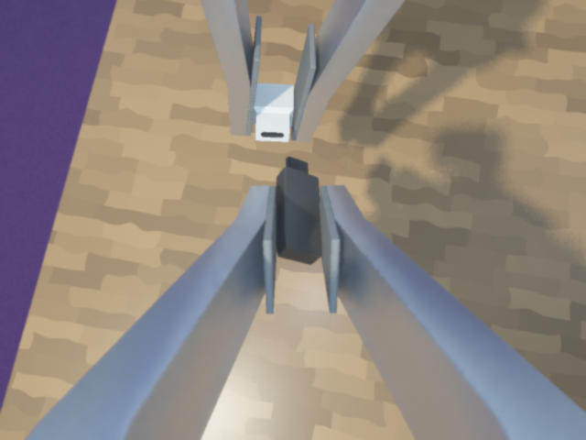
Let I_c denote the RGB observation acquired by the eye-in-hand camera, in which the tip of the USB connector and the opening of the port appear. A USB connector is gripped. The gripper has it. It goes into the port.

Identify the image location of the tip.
[296, 161]
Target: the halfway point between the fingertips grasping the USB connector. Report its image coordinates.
[298, 215]
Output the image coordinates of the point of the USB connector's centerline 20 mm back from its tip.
[298, 209]
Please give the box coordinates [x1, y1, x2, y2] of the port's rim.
[260, 131, 284, 138]
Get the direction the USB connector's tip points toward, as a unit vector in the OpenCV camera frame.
[-0.01, -0.83, 0.55]
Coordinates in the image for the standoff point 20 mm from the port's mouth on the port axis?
[271, 177]
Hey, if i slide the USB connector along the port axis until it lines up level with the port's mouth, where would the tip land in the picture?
[296, 127]
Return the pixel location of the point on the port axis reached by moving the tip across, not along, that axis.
[271, 168]
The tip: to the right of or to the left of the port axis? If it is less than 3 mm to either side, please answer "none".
right
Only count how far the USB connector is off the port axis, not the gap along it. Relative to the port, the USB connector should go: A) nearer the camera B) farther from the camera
B
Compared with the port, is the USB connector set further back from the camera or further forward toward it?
Further forward
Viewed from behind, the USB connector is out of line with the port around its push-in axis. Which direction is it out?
Clockwise
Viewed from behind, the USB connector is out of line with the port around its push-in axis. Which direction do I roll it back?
Counterclockwise
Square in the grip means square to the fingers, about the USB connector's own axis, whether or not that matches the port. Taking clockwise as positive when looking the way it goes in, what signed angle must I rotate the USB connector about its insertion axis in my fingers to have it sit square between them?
-28.4°
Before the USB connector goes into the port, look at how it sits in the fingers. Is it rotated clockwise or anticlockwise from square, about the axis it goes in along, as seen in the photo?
It's rotated clockwise from square.
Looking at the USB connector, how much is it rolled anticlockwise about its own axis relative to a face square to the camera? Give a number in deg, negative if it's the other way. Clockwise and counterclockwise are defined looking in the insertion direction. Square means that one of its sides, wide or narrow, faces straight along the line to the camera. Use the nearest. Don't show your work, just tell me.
-29.8
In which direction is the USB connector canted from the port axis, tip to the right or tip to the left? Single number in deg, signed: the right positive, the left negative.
-0.2
